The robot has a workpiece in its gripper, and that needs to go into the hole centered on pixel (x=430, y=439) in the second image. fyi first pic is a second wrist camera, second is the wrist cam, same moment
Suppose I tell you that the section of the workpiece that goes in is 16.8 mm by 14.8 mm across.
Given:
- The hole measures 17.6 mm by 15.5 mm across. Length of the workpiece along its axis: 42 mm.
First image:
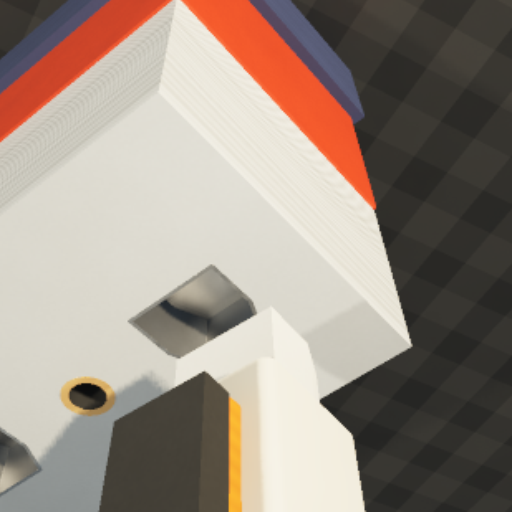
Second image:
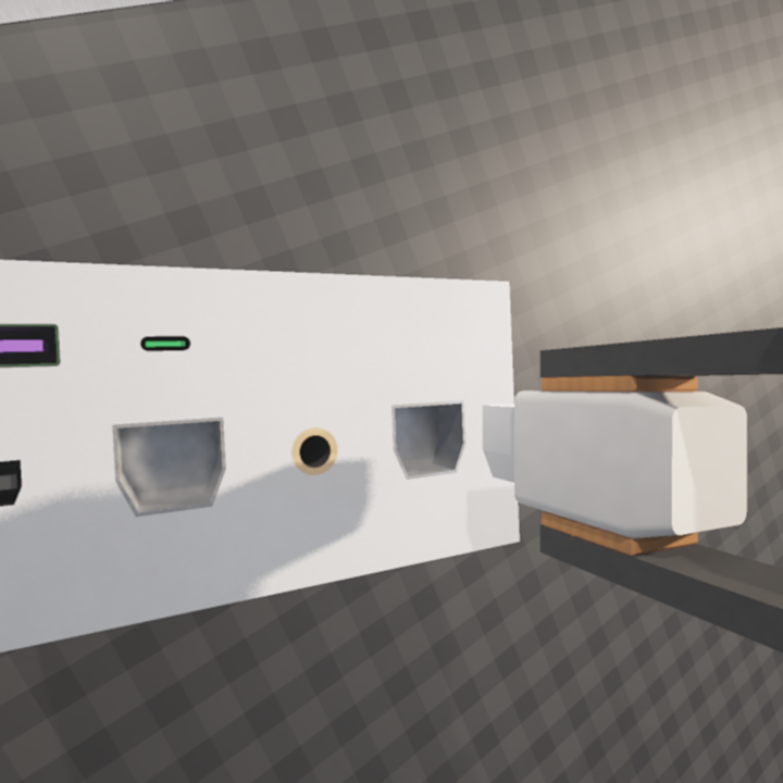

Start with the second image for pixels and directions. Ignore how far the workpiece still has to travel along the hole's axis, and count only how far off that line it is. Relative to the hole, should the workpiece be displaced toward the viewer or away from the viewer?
Toward the viewer
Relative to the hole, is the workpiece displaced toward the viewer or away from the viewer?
Away from the viewer
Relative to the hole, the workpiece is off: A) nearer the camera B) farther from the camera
B
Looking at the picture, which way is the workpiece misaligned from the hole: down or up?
Up
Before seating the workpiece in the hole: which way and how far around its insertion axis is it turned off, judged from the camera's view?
clockwise 3°
